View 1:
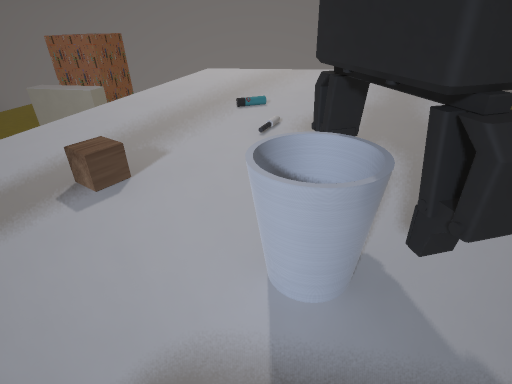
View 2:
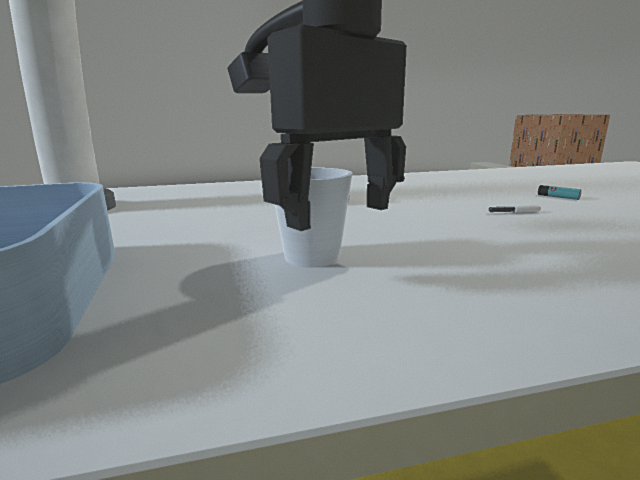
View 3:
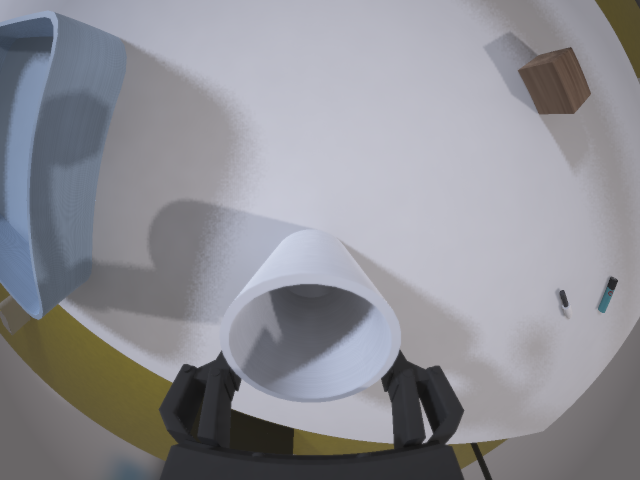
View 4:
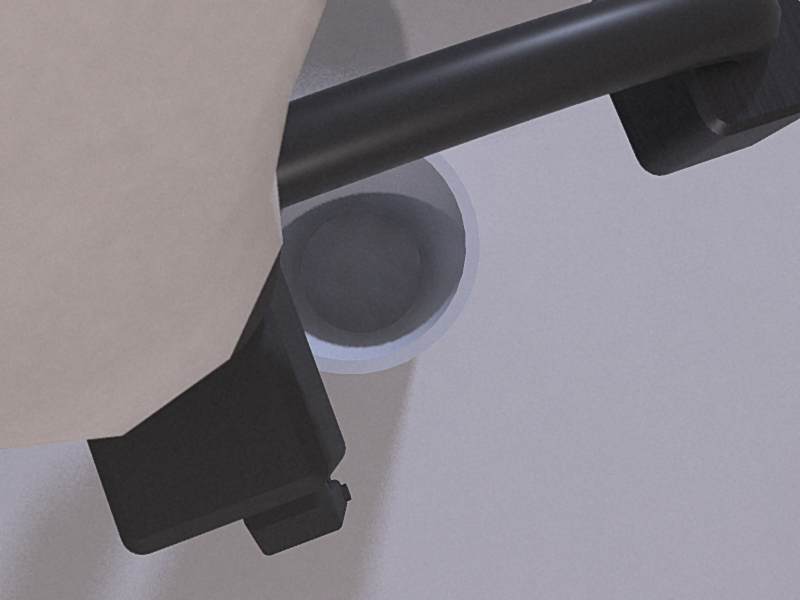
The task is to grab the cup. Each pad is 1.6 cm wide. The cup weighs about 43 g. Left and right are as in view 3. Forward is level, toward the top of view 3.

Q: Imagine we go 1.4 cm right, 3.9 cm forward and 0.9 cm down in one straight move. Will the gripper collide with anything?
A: Yes.
